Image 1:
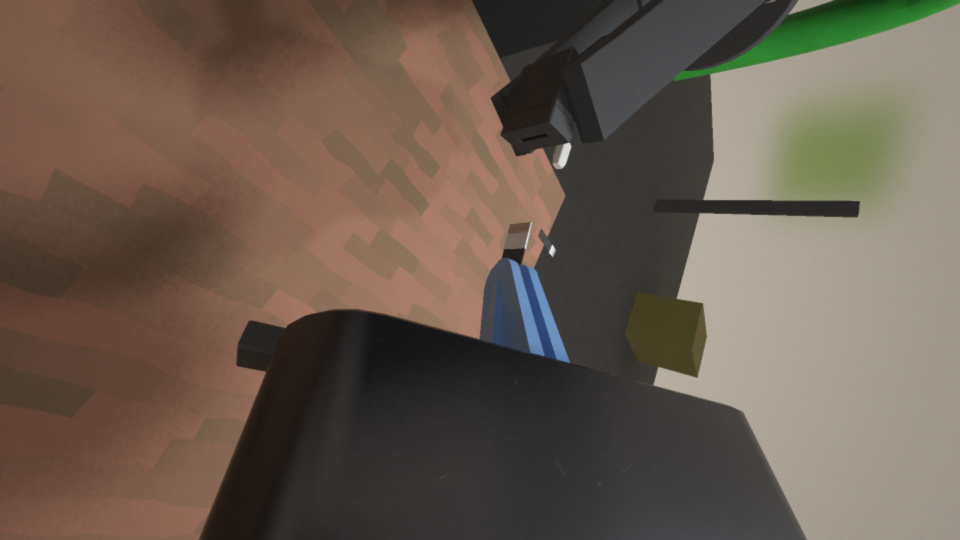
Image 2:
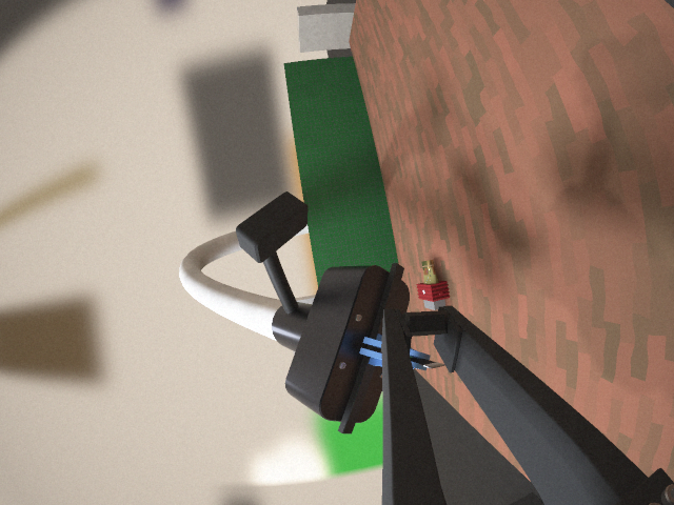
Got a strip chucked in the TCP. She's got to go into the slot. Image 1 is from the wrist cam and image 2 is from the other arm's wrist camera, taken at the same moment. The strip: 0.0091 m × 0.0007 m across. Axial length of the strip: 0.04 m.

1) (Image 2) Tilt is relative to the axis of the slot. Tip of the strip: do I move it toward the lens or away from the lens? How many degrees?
Toward the lens, 9°
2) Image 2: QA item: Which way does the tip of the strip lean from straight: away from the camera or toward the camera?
The tip leans 9° away from the camera.
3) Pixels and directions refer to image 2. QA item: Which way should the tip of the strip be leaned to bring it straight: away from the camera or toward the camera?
The tip should be leaned 9° toward the camera.
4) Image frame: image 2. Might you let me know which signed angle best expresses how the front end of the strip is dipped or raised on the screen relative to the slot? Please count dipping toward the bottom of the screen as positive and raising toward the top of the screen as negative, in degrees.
+2°
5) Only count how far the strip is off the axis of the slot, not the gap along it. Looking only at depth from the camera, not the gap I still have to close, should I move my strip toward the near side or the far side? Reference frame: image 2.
Toward the near side.
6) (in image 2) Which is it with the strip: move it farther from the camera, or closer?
Move it closer to the camera, 22.1 mm.
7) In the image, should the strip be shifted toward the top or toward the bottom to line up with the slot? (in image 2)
Toward the top
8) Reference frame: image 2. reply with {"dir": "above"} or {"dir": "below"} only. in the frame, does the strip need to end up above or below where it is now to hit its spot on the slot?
{"dir": "above"}
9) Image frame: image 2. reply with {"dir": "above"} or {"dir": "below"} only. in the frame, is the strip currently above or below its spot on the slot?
{"dir": "below"}
